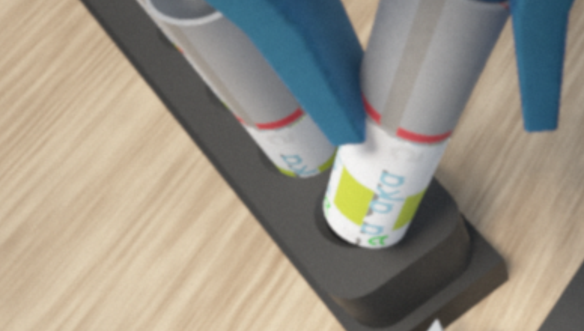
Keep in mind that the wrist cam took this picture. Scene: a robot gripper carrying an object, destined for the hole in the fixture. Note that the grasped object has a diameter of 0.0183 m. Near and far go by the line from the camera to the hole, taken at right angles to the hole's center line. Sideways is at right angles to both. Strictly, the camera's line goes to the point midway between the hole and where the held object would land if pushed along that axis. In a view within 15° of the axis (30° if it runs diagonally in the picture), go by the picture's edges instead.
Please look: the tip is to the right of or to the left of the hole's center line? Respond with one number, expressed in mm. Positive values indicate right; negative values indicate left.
0

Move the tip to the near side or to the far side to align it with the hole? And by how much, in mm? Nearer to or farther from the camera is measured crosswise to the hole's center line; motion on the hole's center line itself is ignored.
11 mm to the far side

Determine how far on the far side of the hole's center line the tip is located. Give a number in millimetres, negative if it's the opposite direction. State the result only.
-11

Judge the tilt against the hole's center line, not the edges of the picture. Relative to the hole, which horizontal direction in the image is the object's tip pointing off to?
Left

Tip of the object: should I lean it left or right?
Right.
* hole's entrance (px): [360, 208]
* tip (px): [366, 214]
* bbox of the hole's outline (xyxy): [321, 176, 398, 241]
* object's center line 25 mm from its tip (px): [394, 142]
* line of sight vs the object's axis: 38 degrees
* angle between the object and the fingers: 31 degrees
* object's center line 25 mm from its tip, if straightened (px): [321, 145]
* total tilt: 31 degrees
